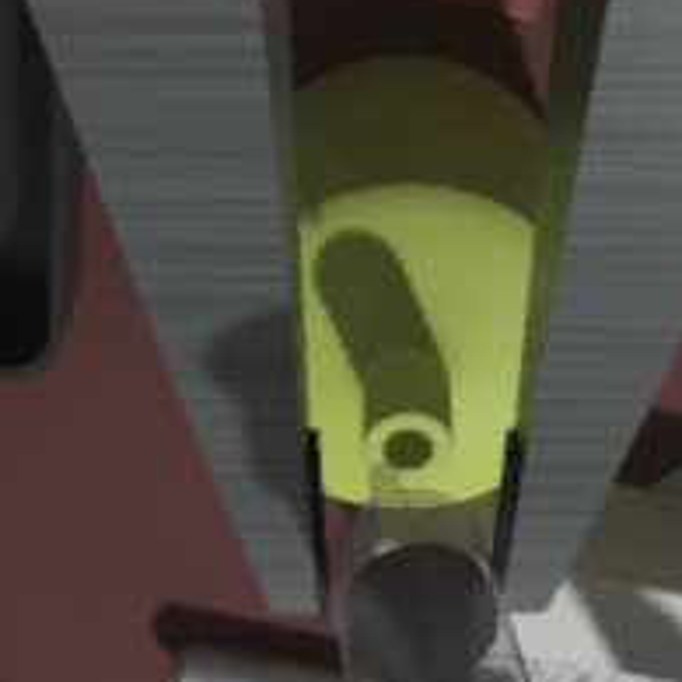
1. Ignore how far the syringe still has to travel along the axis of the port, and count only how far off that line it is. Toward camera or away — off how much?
2.0 mm toward the camera.

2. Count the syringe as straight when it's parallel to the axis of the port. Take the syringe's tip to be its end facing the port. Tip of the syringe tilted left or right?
Left

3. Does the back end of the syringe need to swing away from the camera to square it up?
Yes

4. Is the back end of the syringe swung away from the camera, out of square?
No

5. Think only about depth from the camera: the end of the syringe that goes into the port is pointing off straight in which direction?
Away from the camera

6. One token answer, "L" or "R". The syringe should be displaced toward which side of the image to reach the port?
R

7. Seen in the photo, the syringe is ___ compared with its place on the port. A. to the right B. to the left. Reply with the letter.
B

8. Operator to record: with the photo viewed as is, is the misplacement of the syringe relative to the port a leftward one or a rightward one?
Leftward
